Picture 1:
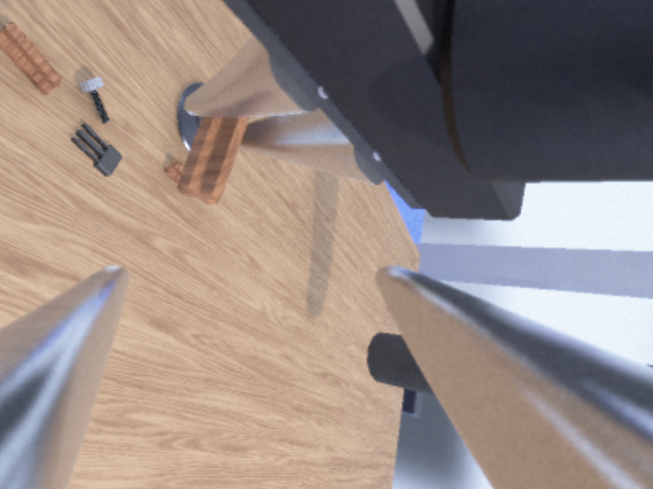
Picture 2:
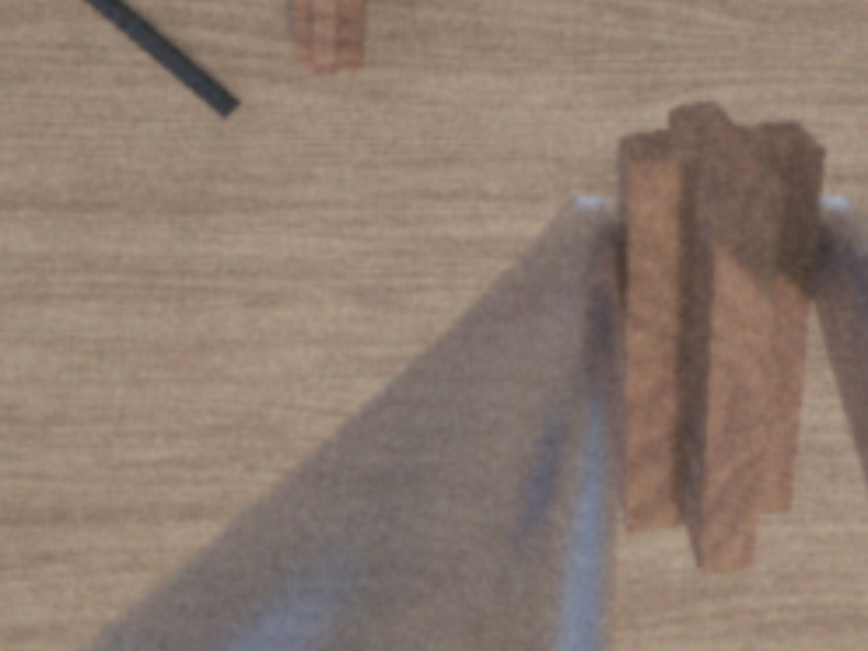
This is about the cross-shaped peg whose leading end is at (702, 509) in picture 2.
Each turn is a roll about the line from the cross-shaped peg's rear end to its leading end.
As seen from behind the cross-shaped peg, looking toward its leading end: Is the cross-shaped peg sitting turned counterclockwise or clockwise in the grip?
counterclockwise
